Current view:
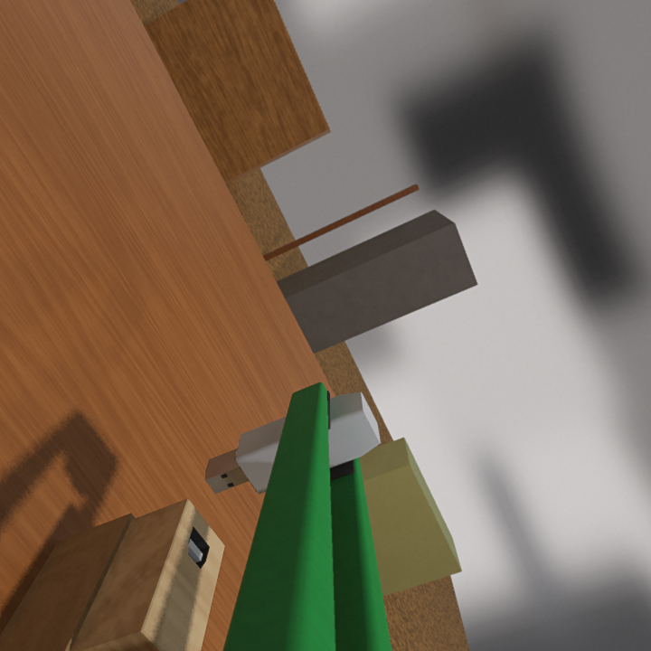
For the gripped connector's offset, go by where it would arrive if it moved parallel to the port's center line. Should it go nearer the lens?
Yes
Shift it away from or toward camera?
Toward
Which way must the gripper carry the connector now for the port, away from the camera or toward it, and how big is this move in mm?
Toward the camera, 6.1 mm.
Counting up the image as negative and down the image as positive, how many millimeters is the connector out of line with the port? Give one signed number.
-16.5 mm
